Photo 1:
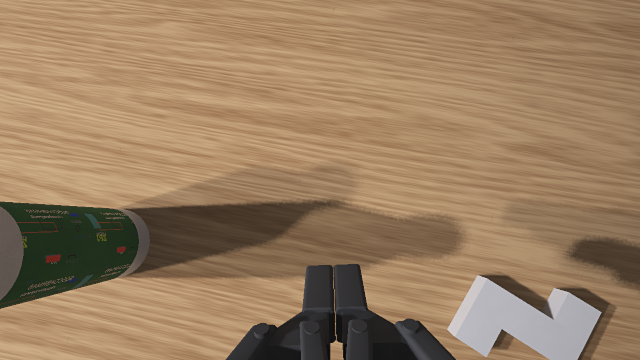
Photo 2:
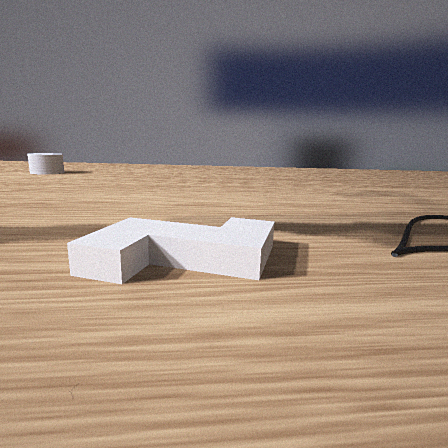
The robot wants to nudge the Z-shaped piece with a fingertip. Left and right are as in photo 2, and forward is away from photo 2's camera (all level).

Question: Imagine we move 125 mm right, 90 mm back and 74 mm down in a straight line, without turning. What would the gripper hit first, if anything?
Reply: Nothing
